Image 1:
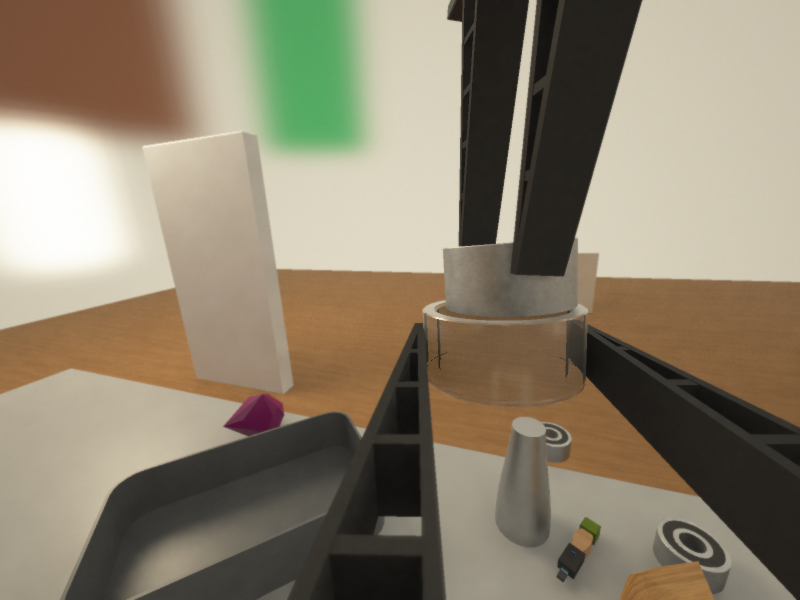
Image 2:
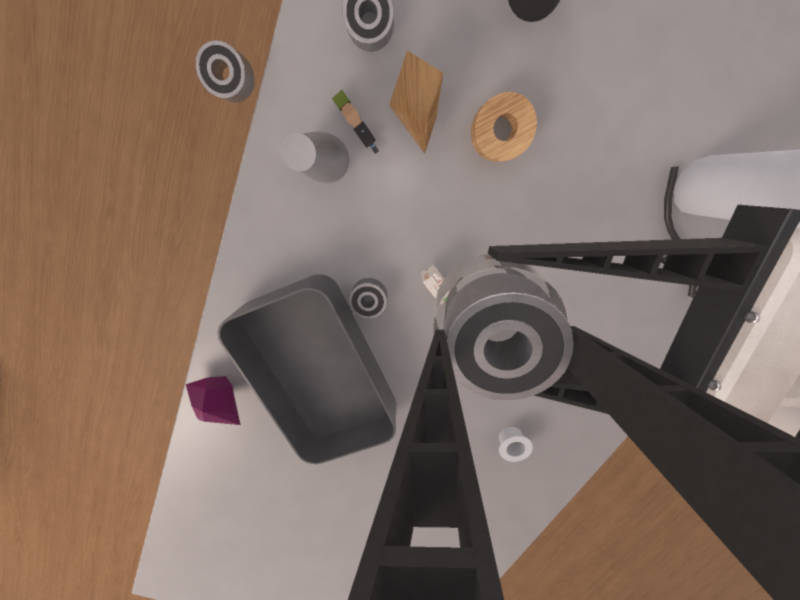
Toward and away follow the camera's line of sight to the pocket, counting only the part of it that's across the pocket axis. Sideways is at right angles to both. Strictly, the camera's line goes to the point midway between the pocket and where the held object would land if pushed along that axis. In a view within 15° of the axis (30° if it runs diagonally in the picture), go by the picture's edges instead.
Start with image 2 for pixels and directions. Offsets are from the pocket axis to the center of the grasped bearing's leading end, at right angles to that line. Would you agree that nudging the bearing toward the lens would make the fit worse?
Yes
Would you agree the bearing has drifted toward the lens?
Yes
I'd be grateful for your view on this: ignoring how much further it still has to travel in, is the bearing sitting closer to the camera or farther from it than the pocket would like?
closer
